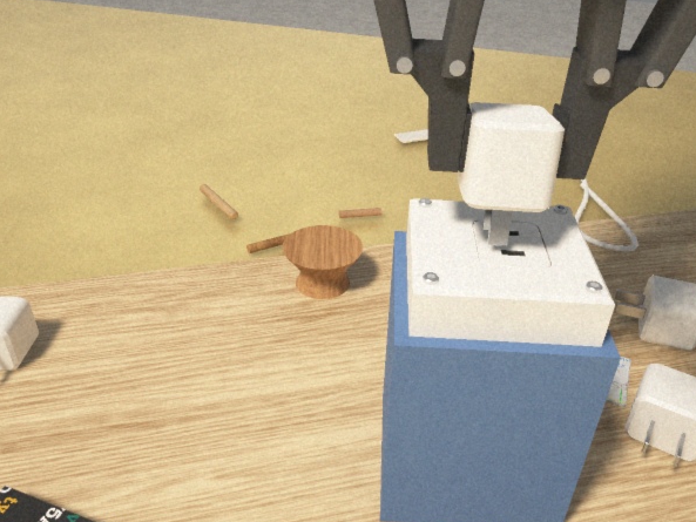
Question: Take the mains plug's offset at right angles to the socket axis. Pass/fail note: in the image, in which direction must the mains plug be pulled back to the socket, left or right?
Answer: Right
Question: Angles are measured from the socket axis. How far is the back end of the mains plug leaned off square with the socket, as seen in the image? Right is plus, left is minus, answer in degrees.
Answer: -2°
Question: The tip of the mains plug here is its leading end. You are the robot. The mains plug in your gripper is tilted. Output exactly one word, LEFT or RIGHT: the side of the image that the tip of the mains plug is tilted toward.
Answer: RIGHT
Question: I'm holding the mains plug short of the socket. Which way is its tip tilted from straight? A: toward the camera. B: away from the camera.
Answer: A
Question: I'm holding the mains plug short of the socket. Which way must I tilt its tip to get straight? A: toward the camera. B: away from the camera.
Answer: B
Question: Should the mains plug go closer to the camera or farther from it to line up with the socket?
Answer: Farther
